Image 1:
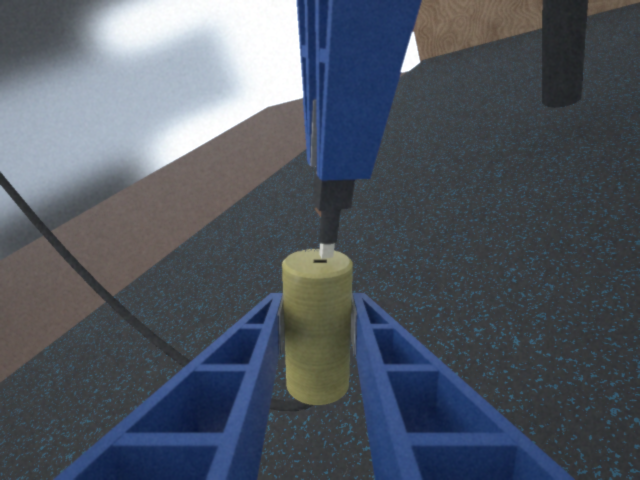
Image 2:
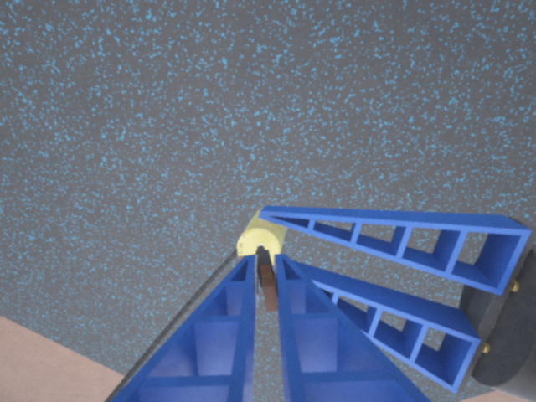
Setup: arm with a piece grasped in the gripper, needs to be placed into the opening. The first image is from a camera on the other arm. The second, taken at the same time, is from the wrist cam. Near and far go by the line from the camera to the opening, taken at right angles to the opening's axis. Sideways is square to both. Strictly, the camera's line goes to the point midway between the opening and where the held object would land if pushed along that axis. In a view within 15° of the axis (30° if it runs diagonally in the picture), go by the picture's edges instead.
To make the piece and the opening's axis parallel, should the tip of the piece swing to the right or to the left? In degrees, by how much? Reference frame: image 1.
right, 5°
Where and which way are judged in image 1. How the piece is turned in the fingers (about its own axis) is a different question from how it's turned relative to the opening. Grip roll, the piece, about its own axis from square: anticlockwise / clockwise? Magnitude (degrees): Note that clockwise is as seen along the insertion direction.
Unclear from this view: somewhere between 22° clockwise and 9° anticlockwise. I'd look again from closer, or from another side.
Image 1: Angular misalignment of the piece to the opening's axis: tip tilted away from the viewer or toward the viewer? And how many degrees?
away, 12°
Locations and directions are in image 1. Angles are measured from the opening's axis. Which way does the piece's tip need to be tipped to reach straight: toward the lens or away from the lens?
Toward the lens, by 12°.
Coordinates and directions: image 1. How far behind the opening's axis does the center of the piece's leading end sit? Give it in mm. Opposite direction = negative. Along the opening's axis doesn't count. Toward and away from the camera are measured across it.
-0.4
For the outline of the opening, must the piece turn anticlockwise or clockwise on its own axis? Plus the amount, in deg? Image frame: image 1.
Hard to tell from this view: probably between 28° clockwise and 4° anticlockwise. A closer look or another angle would help.
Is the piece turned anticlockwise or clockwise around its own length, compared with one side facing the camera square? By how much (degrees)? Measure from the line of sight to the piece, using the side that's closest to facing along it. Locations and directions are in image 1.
Can't tell exactly from this view: somewhere between 16° anticlockwise and 55° anticlockwise. A closer look or another angle would help.
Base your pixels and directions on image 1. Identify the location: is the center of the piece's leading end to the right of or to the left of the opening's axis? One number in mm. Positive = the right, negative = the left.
+1.9
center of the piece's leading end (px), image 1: (326, 256)
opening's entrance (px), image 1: (320, 261)
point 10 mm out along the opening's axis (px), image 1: (320, 231)
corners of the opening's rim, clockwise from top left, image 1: (313, 259), (326, 259), (326, 263), (313, 263)
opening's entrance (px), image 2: (259, 248)
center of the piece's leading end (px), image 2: (260, 247)
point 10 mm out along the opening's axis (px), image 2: (256, 256)
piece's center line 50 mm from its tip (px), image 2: (270, 295)
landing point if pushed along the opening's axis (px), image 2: (261, 245)
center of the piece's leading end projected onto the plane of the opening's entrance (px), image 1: (326, 261)
